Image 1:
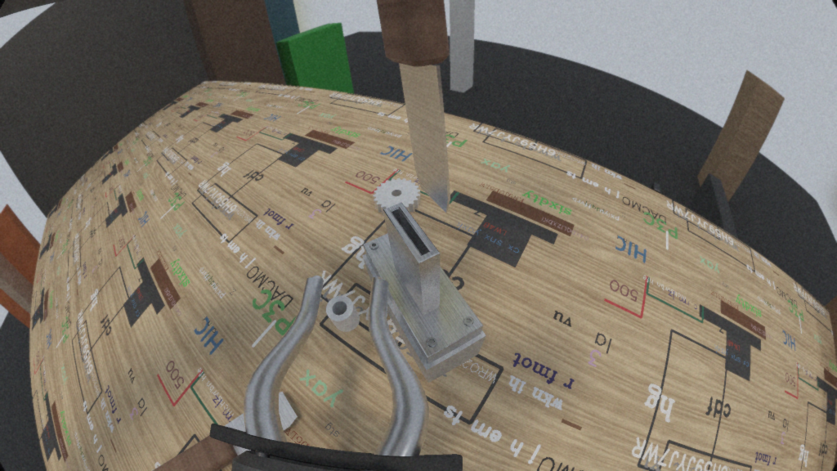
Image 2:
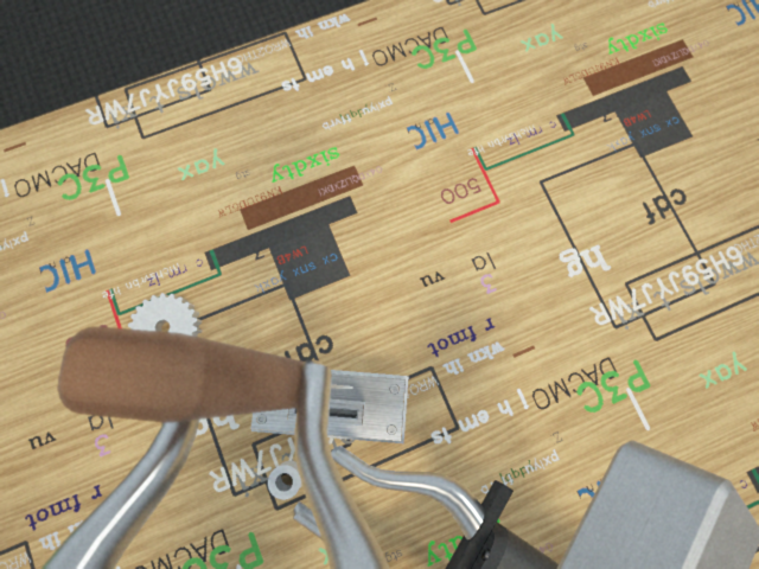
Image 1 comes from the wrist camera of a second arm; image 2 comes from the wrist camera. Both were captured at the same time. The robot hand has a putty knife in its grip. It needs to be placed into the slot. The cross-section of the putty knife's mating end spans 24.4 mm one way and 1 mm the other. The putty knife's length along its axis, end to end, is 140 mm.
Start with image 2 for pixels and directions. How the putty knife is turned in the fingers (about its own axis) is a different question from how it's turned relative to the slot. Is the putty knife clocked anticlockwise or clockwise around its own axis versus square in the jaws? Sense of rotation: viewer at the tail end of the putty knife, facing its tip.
Clockwise

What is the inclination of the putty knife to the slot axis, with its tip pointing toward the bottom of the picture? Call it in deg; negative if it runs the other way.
0

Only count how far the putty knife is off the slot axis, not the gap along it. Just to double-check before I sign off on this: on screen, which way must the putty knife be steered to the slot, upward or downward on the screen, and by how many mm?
Downward, 11.2 mm

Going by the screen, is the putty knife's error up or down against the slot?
The error is up on the screen.

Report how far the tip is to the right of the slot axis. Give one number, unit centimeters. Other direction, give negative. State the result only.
0.11

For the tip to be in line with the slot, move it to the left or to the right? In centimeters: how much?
0.11 cm left

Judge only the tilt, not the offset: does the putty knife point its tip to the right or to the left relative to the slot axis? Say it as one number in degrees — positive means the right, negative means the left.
7

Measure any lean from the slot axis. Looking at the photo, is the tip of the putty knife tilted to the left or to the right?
To the right.

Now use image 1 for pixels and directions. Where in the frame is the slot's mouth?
(409, 229)

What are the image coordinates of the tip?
(433, 199)

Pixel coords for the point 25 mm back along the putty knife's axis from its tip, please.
(426, 141)

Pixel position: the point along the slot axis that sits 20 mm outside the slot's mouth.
(405, 192)

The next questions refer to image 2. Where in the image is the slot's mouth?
(325, 411)

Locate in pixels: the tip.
(326, 385)

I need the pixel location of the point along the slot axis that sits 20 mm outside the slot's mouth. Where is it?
(321, 414)

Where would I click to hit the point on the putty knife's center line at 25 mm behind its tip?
(312, 384)

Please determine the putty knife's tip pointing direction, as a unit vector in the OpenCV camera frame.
[0.11, 0.20, 0.97]

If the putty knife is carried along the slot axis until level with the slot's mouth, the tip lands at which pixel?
(328, 385)

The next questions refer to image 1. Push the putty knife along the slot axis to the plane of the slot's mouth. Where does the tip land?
(433, 218)

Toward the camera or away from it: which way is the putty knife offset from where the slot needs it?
Away
